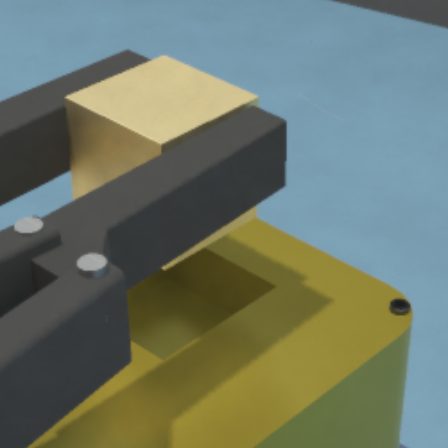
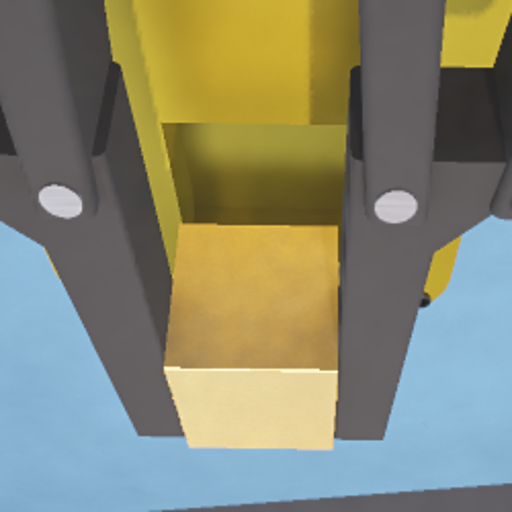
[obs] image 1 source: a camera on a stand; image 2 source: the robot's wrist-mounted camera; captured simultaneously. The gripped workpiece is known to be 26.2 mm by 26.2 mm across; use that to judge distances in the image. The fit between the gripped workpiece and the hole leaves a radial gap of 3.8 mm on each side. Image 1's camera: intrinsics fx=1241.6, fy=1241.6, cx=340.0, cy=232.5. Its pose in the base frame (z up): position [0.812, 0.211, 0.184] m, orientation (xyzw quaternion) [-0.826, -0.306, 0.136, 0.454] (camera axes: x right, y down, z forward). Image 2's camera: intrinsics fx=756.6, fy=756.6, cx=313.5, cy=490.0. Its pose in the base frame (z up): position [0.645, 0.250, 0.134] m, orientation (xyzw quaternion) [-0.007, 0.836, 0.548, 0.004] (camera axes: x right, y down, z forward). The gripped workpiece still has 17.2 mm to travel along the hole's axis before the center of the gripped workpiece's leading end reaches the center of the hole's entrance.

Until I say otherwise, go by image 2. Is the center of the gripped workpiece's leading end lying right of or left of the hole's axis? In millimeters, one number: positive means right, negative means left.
0
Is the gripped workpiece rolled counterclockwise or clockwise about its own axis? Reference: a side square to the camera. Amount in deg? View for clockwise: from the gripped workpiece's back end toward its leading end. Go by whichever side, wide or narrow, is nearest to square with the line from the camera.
Counterclockwise, 5 degrees
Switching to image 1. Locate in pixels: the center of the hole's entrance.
[164, 288]
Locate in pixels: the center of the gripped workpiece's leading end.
[166, 218]
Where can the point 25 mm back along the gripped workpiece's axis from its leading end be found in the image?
[163, 110]
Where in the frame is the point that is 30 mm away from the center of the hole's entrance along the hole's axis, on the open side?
[161, 166]
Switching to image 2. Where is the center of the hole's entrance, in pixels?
[266, 199]
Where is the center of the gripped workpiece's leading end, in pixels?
[263, 276]
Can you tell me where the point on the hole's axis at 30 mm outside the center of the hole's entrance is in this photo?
[259, 332]
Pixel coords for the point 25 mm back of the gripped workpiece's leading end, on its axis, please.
[257, 397]
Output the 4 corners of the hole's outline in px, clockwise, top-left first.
[160, 122], [362, 125], [351, 261], [189, 259]
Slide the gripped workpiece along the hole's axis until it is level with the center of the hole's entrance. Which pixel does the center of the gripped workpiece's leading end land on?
[267, 204]
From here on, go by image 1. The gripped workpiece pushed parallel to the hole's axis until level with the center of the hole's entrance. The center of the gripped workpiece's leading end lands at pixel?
[168, 286]
